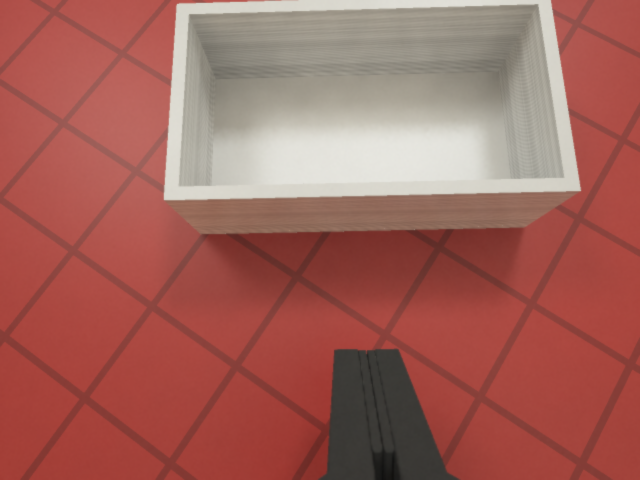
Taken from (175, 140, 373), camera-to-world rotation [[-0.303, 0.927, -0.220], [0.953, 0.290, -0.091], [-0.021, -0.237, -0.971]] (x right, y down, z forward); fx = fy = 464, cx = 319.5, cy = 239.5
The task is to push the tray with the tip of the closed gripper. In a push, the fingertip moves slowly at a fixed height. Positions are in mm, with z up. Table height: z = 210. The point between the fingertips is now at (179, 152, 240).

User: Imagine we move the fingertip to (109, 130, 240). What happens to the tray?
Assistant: It slides along with almost no turn.

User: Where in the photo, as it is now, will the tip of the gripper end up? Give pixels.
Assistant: (361, 134)

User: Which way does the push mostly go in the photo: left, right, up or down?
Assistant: up

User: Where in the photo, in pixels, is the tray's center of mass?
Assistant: (360, 129)

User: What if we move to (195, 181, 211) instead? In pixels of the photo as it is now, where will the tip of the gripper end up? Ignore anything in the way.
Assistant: (433, 452)
